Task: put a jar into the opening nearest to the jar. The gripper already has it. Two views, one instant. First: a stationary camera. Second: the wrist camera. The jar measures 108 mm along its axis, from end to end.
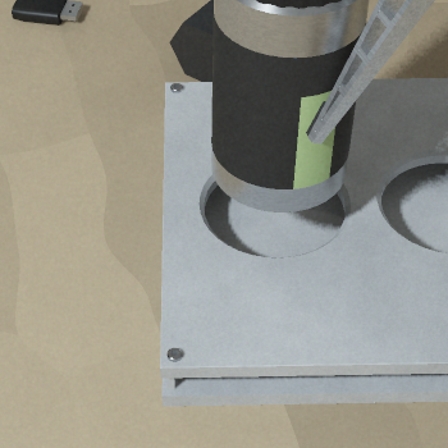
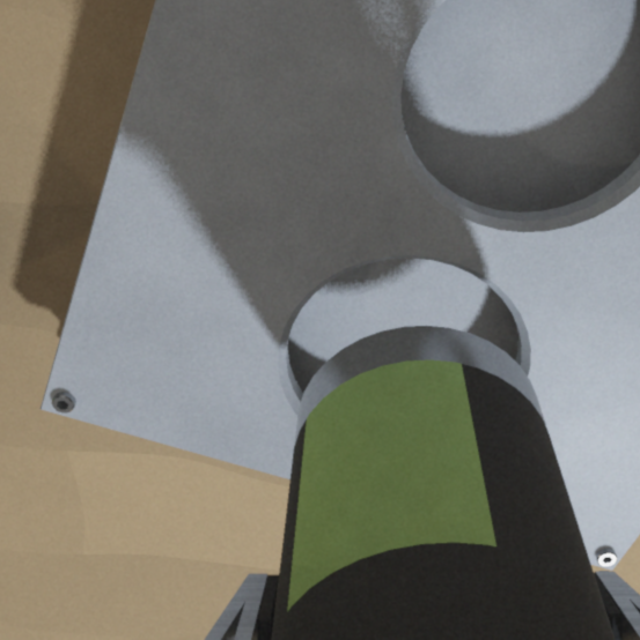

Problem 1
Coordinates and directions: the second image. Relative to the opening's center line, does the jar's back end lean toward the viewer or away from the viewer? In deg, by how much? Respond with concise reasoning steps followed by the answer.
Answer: Leading end at [418, 422]
50 mm back along its center line: [436, 617]
If it were straight, that would be at [437, 622]
The difference has a component of 4.6 px toward the viewer
At about 3.86 px/mm, that's 4.6 / 3.86 = 1.2 mm
Its back end leans asin(1.2 / 50) = 1° that way, so its leading end points away from the viewer
=> 1 degree toward
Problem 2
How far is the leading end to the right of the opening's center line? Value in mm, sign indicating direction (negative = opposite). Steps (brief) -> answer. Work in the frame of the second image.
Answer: Leading end at [418, 422], opening at [404, 365]
Gap along the axis ≈ 21.1 mm
Pushed straight in, it lands at [412, 365]
Its miss has a component of 7.9 px to the right
Scale that way ≈ 3.9 px/mm
Offset = 7.9 / 3.9 = 2.0 mm
=> 2.0
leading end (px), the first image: [278, 169]
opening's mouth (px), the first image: [274, 202]
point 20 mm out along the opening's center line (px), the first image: [276, 168]
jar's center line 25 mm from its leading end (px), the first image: [282, 122]
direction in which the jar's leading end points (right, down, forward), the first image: [-0.01, 0.67, 0.74]
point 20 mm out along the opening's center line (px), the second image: [409, 418]
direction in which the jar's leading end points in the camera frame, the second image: [-0.02, -0.40, 0.92]
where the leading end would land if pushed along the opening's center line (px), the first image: [276, 205]
